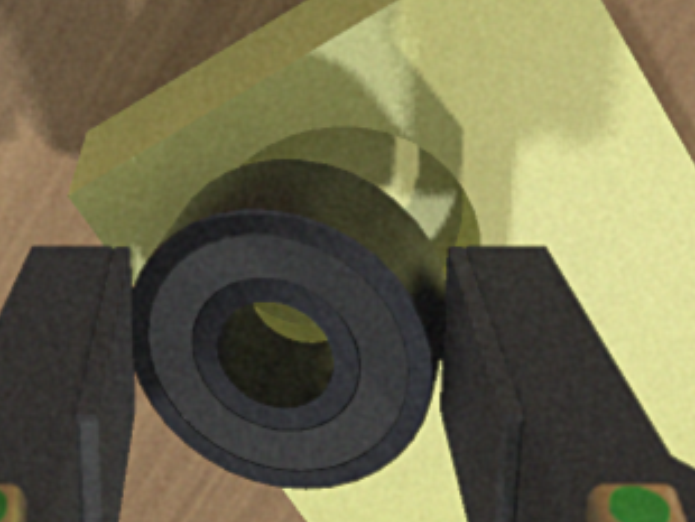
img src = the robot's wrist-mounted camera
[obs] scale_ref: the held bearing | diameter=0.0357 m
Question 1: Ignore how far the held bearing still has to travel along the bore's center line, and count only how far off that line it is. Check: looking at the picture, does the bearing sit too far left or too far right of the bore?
Too far left
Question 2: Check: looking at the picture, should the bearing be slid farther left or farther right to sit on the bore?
Farther right
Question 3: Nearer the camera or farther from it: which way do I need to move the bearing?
Farther from it.
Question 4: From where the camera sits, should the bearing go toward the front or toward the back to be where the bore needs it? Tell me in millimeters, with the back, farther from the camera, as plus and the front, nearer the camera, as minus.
+1 mm
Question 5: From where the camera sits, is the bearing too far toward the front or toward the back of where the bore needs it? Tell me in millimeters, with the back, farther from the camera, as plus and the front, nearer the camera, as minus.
-1 mm
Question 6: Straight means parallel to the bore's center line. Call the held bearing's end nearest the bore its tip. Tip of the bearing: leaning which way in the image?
Right
